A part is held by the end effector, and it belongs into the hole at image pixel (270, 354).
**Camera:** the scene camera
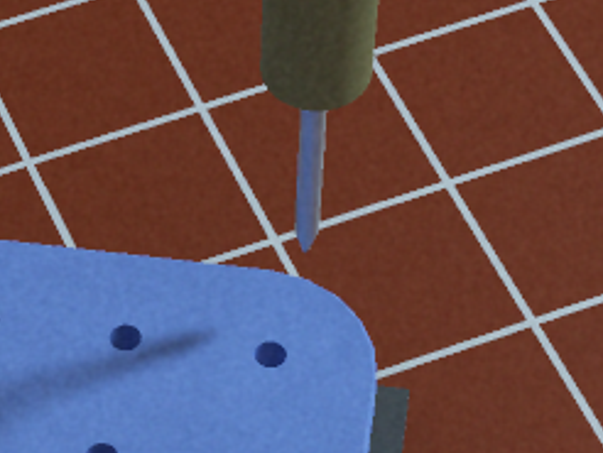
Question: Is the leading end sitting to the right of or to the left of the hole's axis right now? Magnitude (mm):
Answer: right, 2.8 mm
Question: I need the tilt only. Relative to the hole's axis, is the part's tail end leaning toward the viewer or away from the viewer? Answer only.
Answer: toward
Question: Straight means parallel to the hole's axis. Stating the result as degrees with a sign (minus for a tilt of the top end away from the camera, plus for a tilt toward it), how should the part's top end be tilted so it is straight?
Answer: -2°
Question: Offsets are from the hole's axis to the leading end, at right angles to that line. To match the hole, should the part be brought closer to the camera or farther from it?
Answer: Closer
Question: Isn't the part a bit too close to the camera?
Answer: No
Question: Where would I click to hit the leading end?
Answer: (305, 251)
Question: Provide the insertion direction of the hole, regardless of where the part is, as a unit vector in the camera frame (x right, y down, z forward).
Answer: [0.03, 0.58, 0.81]
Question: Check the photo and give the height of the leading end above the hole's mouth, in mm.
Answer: 8.5 mm
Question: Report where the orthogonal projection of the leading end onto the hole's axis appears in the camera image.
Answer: (272, 299)
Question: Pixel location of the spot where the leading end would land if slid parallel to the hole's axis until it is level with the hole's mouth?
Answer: (302, 306)
